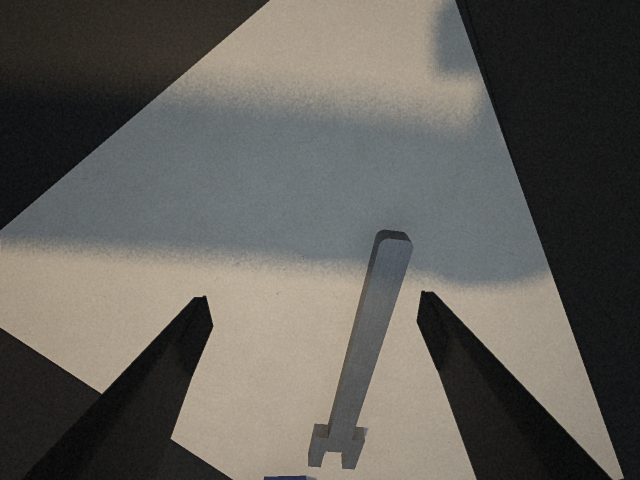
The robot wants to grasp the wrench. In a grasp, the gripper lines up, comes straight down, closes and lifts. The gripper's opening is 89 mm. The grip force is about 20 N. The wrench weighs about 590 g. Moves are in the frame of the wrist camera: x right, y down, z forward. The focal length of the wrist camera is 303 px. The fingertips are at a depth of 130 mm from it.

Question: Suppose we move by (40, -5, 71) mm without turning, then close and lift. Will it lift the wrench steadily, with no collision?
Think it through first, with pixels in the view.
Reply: Open fingertips: (310, 278) and (444, 275)
Their height above the table: 5 mm
Way in: clear.
The fingers overlap it by 7 mm from their tips.
Width at the pads: 23 mm
Once gripped, the pads press on it about 5° from head-on.
Weight: about 590 g
Center of mass: (353, 384), 107 mm horizontally from the middle of where it's gripped
That's more twist than the pads can resist.
Answer: No.
